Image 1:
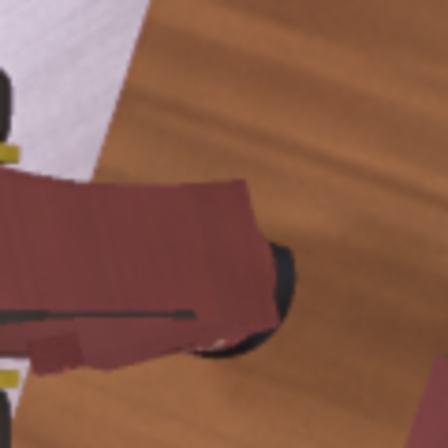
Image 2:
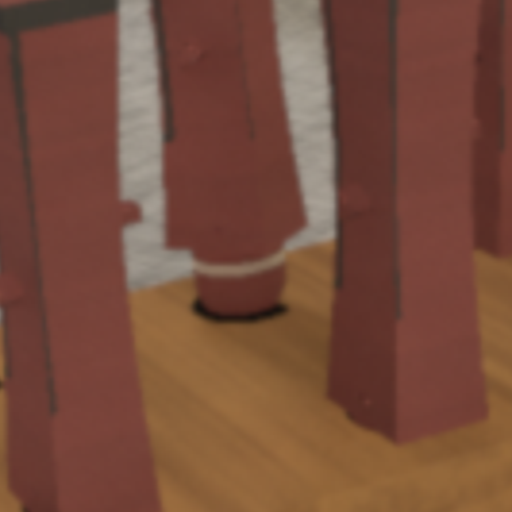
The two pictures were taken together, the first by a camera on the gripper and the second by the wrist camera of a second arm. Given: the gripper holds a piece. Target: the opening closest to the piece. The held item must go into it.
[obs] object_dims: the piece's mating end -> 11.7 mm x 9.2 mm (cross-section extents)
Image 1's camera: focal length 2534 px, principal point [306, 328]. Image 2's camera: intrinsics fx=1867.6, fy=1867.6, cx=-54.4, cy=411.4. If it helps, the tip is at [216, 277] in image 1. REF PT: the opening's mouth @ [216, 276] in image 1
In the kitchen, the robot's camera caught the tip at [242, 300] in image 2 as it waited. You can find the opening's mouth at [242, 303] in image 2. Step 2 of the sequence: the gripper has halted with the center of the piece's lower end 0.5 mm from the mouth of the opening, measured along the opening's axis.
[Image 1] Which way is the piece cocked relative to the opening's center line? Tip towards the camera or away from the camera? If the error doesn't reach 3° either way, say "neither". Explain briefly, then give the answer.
If it were straight, the piece would be seen about 17° from end-on
It's seen about 21° from end-on
Its tail end leans 21 - 17 = 4° away from the camera, so its tip points towards the camera
Answer: towards
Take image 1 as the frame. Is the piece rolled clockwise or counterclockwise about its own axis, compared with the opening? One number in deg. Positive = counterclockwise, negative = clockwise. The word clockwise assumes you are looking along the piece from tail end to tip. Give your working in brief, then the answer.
Across its tip, its midline runs from [205, 232] to [226, 322]
Matched to the opening, that would run from [231, 233] to [201, 321]
So it's rolled about 34° counterclockwise
Answer: +34
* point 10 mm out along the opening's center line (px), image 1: [177, 276]
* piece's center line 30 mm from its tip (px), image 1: [59, 272]
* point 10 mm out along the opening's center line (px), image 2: [238, 230]
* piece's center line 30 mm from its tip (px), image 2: [219, 71]
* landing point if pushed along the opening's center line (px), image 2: [243, 303]
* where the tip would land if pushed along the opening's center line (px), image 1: [218, 277]
